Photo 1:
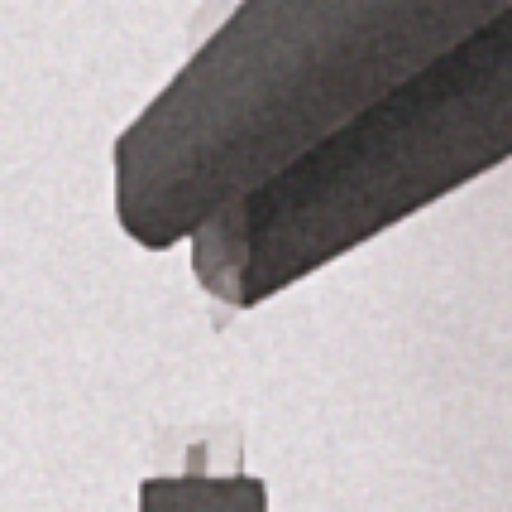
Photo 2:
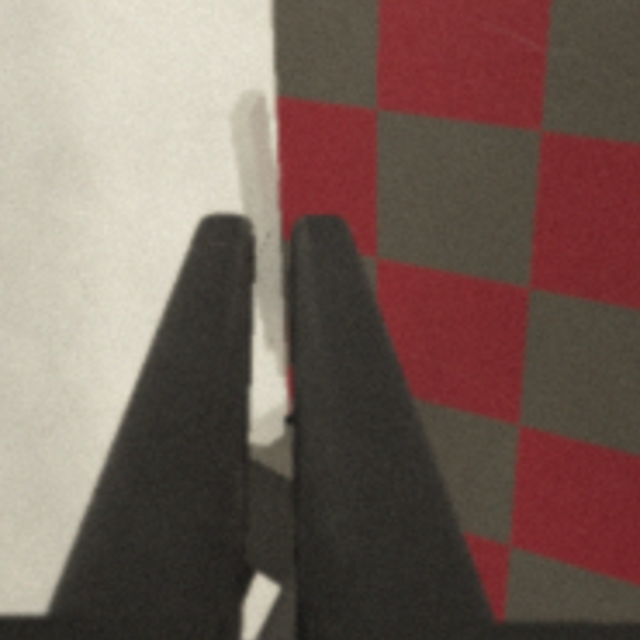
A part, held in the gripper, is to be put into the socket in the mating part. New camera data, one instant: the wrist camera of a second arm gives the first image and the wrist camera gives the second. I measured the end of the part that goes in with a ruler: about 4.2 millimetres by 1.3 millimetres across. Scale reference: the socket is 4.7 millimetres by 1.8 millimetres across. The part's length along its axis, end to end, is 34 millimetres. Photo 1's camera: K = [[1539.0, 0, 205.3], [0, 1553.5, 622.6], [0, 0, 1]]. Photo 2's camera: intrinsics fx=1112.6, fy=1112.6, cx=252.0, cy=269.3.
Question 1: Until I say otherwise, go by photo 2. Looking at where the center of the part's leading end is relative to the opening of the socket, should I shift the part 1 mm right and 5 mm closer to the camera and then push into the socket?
No. That move goes the wrong way. Swing the part's rear end 5 deg right and 7 deg farther from the camera, pivoting on its tip. Twist it 27 deg clockwise, as seen from its rear end. Move the part 1 mm right and 5 mm farther from the camera. Then guide it straight in.
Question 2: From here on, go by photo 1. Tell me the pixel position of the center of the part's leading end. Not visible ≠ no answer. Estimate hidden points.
(224, 321)
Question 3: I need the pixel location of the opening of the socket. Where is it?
(195, 457)
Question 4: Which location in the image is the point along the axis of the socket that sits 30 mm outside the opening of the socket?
(181, 199)
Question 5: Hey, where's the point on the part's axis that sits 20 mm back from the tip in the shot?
(216, 130)
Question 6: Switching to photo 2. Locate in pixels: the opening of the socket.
(297, 414)
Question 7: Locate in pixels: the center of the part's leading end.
(285, 366)
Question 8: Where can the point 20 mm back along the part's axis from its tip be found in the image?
(264, 222)
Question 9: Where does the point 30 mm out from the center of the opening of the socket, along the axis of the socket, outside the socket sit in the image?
(293, 196)
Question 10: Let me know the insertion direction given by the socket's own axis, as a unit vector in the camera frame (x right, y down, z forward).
[0.03, 0.89, 0.46]
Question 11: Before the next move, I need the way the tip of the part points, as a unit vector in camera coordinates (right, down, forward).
[0.13, 0.82, 0.56]
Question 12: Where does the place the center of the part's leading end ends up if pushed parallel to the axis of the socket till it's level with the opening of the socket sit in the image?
(287, 440)
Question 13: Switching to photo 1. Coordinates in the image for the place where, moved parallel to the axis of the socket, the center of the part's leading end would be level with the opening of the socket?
(231, 421)
